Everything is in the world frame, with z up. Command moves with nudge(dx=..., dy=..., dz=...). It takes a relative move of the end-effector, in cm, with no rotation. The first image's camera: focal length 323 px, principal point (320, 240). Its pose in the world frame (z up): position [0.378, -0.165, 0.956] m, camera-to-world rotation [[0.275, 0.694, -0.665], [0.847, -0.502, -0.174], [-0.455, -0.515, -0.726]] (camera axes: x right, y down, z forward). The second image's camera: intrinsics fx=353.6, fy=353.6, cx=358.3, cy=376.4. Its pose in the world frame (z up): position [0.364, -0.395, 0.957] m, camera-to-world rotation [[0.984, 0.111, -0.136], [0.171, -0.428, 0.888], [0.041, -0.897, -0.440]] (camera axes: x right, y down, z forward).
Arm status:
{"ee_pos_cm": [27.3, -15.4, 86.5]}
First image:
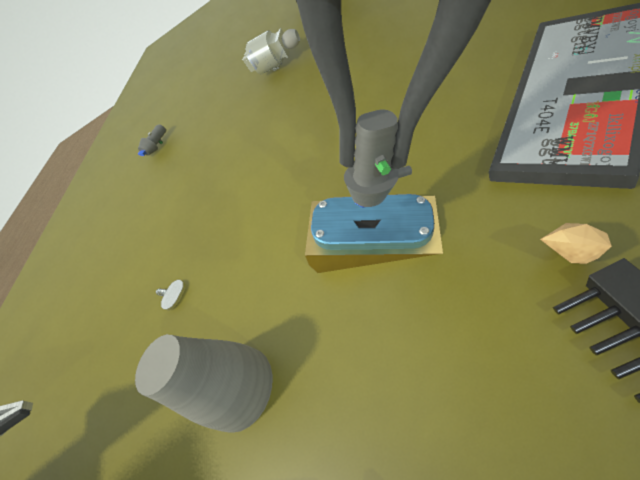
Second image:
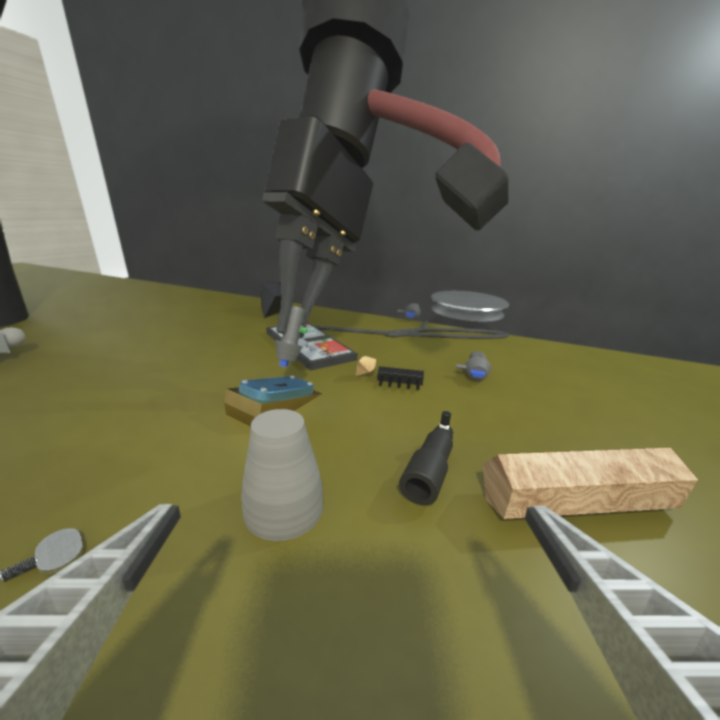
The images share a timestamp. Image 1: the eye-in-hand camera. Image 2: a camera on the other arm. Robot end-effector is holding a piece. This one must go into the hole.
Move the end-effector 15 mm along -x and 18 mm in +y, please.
nudge(dx=-1.5, dy=1.8, dz=0.0)
